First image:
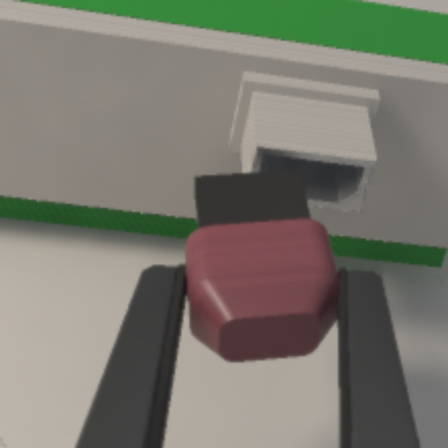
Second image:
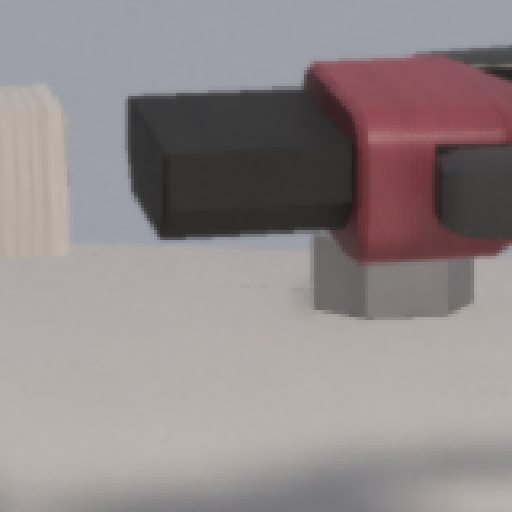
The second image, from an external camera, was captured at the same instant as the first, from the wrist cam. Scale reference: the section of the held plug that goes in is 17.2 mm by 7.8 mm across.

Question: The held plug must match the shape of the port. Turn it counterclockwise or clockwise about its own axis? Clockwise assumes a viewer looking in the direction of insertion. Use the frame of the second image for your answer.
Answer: Clockwise

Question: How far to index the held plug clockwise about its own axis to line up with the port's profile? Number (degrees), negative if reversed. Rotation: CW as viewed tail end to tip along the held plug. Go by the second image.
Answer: 10

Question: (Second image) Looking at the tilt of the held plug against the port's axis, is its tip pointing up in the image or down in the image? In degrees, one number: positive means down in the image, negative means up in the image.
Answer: 1

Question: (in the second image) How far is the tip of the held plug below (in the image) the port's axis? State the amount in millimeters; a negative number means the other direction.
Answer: 1

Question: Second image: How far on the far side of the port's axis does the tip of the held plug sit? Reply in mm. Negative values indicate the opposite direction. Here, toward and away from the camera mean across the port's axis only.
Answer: -11

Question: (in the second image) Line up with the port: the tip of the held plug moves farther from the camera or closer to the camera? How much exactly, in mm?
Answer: Farther, 11 mm

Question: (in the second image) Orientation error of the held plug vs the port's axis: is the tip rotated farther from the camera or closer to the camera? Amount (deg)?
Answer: Closer, 5°

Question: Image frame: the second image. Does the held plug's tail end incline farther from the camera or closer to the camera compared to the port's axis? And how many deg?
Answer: Farther, 5°

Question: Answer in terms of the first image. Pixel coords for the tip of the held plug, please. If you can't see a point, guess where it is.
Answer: (247, 190)

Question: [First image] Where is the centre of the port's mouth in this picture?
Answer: (309, 179)

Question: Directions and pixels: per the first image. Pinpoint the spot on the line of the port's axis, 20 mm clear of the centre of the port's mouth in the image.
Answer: (317, 258)

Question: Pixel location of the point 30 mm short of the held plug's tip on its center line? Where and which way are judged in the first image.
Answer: (267, 323)

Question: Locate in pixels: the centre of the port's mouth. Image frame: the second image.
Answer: (59, 166)

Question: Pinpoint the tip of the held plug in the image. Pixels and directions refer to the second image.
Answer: (144, 171)

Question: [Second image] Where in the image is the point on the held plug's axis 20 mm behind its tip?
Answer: (386, 158)

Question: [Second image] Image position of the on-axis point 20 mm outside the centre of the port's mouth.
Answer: (296, 158)

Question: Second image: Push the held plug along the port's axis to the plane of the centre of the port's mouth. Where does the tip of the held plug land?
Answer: (68, 173)

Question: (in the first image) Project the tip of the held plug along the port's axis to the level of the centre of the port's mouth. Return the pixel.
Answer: (246, 168)

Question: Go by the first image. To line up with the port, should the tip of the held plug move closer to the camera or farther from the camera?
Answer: Farther

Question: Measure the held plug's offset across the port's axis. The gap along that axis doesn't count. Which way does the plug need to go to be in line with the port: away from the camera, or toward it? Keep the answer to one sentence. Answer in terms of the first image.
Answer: It needs to go away from the camera.
